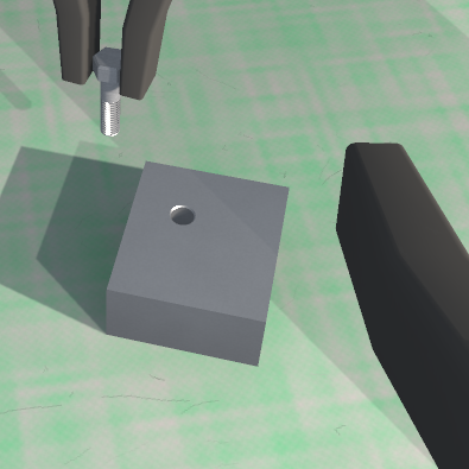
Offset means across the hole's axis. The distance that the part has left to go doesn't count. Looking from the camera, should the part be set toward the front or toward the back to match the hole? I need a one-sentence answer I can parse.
It should be set toward the front.

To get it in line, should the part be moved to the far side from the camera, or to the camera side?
To the camera side, 25.2 mm.

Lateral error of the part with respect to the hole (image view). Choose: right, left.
Left

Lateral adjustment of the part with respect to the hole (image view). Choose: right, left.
Right
